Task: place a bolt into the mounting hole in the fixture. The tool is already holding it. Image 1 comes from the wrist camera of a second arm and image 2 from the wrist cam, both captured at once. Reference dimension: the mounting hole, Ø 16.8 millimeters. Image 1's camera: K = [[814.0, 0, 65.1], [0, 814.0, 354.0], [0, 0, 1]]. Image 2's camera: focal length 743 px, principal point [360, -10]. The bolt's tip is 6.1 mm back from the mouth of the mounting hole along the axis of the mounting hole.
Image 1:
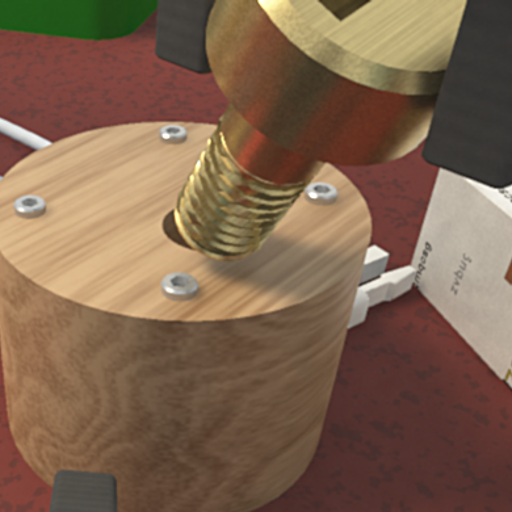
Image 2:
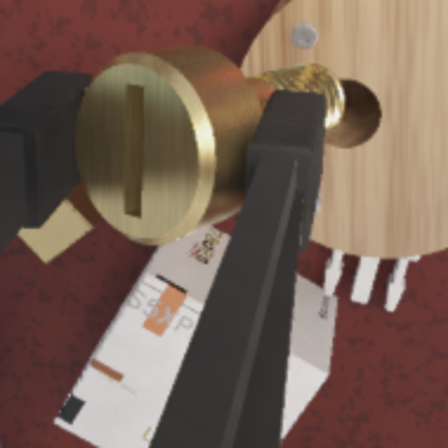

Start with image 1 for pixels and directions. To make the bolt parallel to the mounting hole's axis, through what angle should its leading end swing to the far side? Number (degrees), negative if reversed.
-24.4
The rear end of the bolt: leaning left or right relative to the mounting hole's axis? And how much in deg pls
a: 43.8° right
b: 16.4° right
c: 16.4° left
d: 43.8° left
b
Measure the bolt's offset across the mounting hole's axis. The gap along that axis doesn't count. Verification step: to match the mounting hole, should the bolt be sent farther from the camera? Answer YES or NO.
YES
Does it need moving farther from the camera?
Yes.
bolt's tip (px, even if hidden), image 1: [219, 221]
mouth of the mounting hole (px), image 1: [209, 226]
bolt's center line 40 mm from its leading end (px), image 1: [336, 44]
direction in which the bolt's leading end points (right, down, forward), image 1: [-0.18, 0.38, 0.91]
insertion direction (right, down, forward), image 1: [0.03, 0.76, 0.65]
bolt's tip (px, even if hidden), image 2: [314, 98]
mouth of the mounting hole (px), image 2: [344, 113]
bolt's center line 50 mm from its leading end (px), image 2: [138, 149]
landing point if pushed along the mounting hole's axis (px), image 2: [317, 89]
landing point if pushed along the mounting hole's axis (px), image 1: [215, 252]
